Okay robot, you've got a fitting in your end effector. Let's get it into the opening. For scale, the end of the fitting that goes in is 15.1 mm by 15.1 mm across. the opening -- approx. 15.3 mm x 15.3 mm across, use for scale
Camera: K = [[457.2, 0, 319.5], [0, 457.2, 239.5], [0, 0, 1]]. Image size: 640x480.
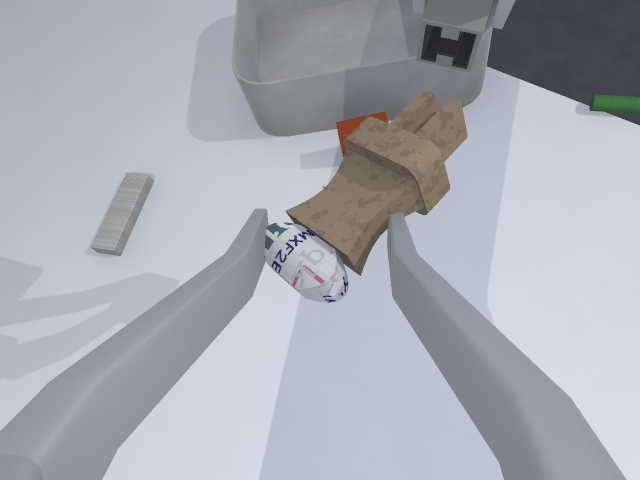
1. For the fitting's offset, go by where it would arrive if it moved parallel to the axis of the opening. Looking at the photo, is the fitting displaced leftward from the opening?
No
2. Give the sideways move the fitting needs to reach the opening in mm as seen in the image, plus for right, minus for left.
-6.5 mm
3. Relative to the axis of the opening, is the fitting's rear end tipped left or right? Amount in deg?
23° left
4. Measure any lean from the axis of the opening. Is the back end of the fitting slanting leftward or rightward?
It slants leftward.
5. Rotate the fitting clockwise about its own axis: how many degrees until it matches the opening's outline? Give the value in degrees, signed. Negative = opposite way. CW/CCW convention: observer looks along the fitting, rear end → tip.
23
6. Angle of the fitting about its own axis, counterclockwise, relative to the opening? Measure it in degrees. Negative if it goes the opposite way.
23
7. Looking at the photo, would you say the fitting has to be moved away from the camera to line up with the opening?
No
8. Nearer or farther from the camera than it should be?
farther
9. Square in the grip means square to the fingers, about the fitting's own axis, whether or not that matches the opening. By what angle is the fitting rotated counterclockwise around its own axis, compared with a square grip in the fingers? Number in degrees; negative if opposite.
24
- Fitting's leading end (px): (446, 112)
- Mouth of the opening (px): (447, 47)
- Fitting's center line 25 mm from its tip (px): (396, 164)
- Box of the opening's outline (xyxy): [422, 26, 474, 66]
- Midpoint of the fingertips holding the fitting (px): (327, 228)
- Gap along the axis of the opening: 21.9 mm
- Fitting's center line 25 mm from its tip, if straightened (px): (424, 178)
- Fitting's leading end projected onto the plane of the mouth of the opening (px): (463, 59)
